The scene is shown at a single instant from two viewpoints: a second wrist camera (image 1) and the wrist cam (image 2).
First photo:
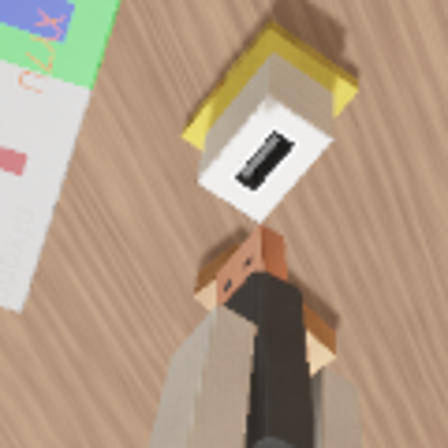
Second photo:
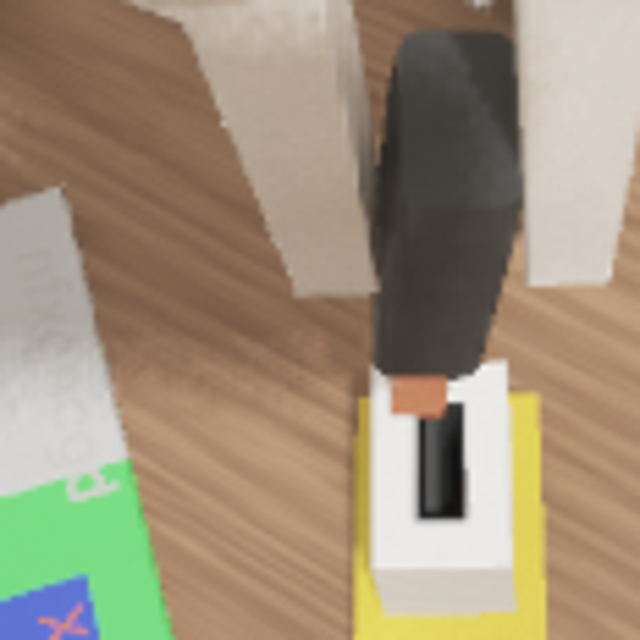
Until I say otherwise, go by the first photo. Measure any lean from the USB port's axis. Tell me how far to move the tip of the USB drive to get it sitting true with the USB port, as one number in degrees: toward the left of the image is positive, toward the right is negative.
-6°
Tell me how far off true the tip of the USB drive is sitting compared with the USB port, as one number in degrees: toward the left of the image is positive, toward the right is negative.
6°
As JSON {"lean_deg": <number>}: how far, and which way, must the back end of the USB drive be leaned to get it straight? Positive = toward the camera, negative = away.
{"lean_deg": 5}
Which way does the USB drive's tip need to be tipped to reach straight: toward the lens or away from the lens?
Away from the lens, by 5°.
